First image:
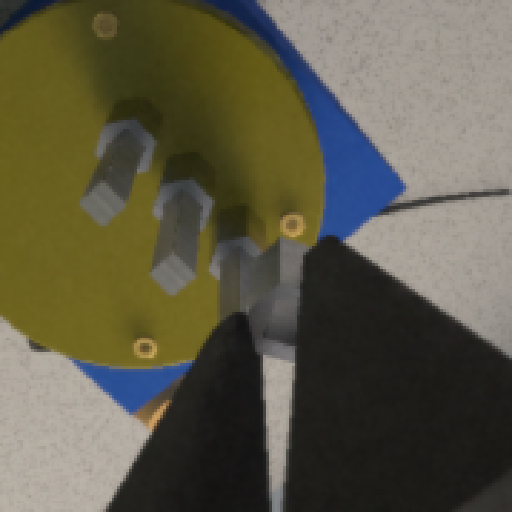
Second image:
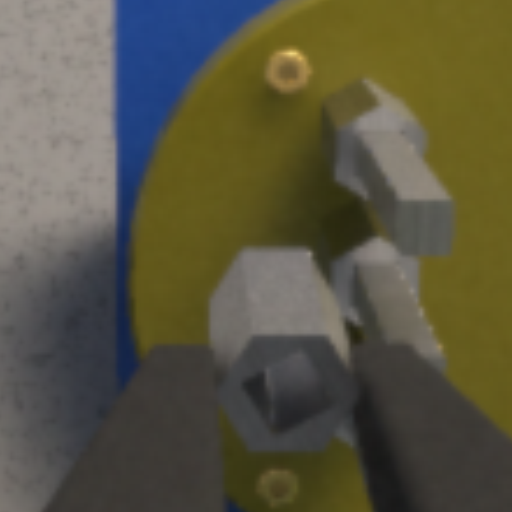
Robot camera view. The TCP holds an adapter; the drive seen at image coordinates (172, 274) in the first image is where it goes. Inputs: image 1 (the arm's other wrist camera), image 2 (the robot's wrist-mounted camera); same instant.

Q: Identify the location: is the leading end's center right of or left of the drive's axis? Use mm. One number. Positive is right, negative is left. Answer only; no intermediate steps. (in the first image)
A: 21.1
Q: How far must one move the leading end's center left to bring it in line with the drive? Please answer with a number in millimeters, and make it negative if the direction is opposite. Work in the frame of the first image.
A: 21.1
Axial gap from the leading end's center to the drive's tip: 6.5 mm
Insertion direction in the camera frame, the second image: [0.00, -0.26, 0.96]
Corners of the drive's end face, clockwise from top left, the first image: (148, 273), (173, 252), (196, 275), (172, 296)
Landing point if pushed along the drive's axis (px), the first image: (286, 260)
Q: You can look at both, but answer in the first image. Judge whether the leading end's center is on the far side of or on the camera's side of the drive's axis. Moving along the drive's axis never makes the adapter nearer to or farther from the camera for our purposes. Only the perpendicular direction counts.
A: Camera's side
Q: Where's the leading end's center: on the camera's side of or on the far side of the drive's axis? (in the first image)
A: Camera's side
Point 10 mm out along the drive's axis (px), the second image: (431, 414)
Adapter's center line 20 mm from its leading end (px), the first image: (289, 315)
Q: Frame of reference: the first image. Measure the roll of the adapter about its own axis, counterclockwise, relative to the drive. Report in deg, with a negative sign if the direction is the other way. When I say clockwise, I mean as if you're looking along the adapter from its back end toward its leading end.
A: 30
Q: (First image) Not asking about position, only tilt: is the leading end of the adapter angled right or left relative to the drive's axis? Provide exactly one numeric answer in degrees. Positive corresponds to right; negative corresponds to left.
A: 3
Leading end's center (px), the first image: (288, 273)
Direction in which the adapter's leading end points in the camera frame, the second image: [0.00, -0.33, 0.94]
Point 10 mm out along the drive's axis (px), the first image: (169, 296)
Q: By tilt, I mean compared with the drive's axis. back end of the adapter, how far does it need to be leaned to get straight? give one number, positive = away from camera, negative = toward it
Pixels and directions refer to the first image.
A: +3°
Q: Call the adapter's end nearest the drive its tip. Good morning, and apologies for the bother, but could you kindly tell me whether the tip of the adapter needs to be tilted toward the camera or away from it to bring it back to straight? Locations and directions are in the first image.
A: Toward
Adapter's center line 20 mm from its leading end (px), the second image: (285, 377)
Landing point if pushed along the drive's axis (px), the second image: (269, 284)
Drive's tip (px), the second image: (418, 382)
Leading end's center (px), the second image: (272, 301)
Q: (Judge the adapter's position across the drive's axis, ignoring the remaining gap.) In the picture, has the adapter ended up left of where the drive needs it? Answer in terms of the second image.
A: Yes
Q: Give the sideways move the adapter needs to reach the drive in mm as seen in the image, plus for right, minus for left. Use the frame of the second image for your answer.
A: +12.6 mm
